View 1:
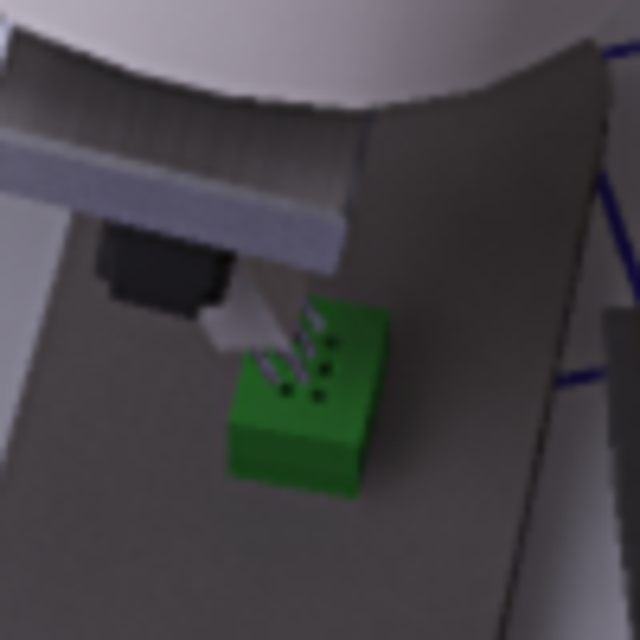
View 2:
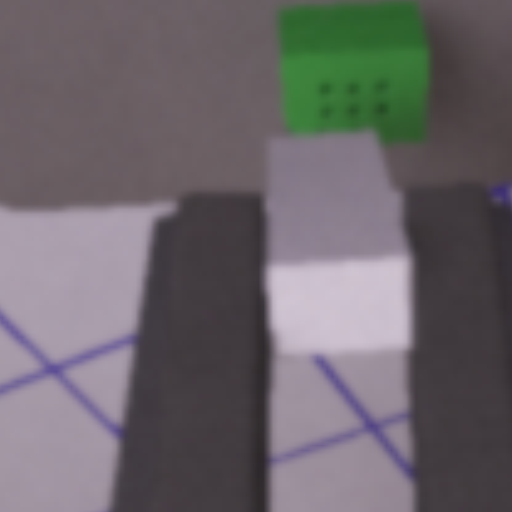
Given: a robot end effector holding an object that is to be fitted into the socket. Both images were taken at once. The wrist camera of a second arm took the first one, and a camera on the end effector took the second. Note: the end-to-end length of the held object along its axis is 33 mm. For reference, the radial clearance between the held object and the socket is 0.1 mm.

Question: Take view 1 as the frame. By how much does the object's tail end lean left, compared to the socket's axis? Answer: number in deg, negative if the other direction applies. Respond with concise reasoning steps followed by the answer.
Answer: Tip at (295, 353)
10 mm back along its center line: (251, 277)
If it were straight, that would be at (296, 281)
The difference has a component of 45.6 px left
At about 13.17 px/mm, that's 45.6 / 13.17 = 3.5 mm
Its tail end leans asin(3.5 / 10) = 20° that way, so its tip points right
So: 20

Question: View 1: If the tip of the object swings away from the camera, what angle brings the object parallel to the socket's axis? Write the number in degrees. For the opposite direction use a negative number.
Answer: 5

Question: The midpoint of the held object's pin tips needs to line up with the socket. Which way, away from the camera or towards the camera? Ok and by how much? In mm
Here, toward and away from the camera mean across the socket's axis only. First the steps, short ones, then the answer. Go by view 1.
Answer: View 1: tip at (295, 353), socket at (310, 365)
View 2: tip at (319, 145), socket at (355, 100)
Let g be the gap along the axis, d the offset away from view 1's camera, and s the offset to the right in view 1
s ≈ -1.2 mm
In view 1 it looks 0.9 mm out along the axis: 0.54 g + 0.84 d = 0.9
In view 2 it looks 3.5 mm out along the axis: 0.59 g - 0.09 d + 0.8 s = 3.5
Solving: g = 7.0 mm, d = -3.4 mm
So: away, 3.4 mm
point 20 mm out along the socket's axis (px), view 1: (313, 222)
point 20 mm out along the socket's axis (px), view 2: (372, 250)
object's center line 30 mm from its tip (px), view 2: (338, 288)
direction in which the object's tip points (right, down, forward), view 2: [0.06, -0.34, 0.94]
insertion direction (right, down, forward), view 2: [0.03, -0.65, 0.76]
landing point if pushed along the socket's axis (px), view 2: (316, 98)
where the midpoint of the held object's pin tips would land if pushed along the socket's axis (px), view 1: (294, 401)
